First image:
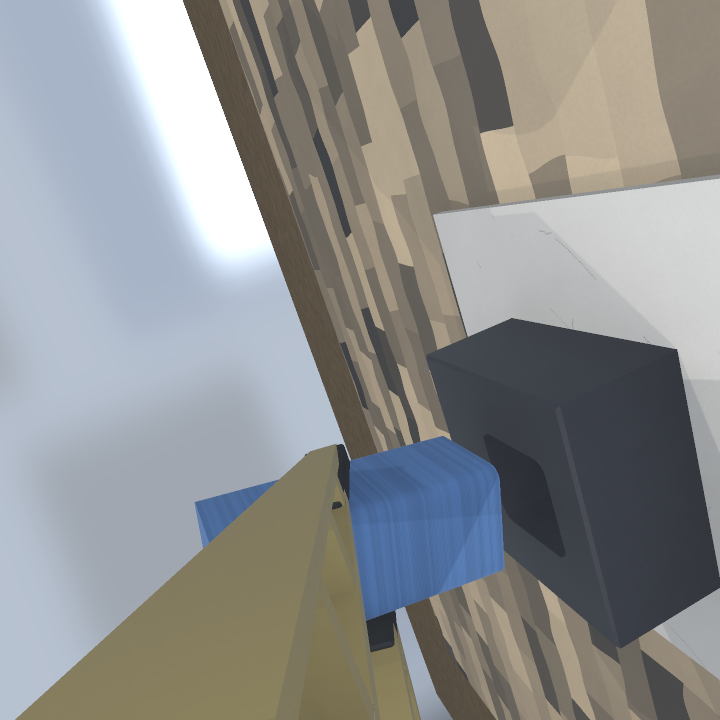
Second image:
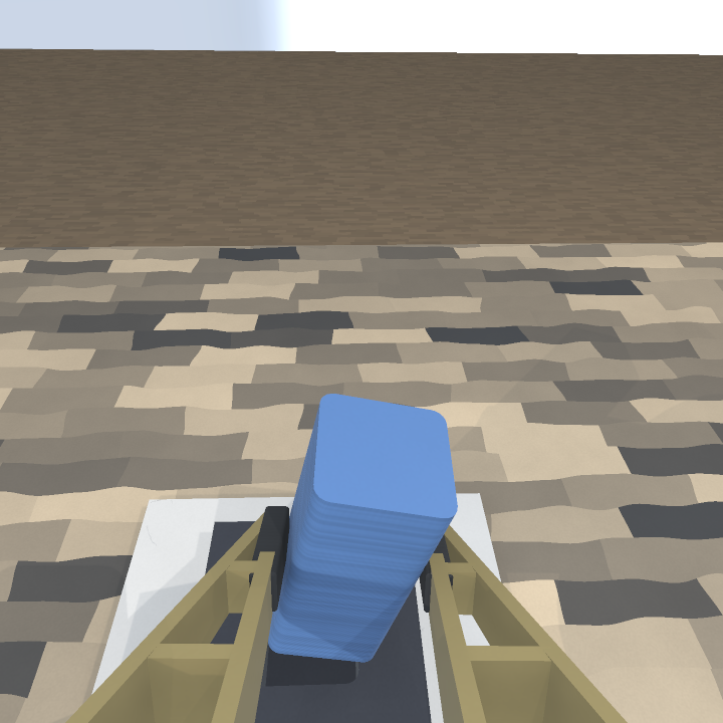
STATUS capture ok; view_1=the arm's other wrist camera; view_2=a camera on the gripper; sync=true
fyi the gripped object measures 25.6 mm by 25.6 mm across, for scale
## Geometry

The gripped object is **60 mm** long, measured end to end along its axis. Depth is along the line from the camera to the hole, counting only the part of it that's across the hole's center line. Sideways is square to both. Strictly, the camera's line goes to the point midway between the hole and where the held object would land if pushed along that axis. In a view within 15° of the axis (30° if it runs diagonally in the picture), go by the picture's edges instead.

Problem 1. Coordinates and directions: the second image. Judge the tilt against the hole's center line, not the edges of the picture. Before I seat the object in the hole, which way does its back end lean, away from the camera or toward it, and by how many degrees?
Toward the camera, by 5 degrees.

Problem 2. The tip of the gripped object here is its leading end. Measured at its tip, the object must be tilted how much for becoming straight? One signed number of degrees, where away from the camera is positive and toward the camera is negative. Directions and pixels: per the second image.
-5°

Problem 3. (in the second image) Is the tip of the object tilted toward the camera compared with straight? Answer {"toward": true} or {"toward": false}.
{"toward": false}

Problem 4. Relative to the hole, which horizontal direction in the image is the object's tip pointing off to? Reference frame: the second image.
Left

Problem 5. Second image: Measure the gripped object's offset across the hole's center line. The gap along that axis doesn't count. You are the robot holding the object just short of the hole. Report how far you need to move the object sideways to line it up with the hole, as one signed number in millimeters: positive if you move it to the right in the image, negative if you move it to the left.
-4.6 mm

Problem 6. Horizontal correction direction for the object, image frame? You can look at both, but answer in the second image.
left

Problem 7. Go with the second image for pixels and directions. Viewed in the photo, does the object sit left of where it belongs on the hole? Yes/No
No

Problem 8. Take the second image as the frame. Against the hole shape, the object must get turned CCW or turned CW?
CCW

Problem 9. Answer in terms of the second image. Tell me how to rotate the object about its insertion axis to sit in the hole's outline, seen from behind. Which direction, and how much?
Counterclockwise, 2 degrees

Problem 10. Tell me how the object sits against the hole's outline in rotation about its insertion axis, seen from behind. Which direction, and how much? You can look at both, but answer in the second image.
Clockwise, 2 degrees
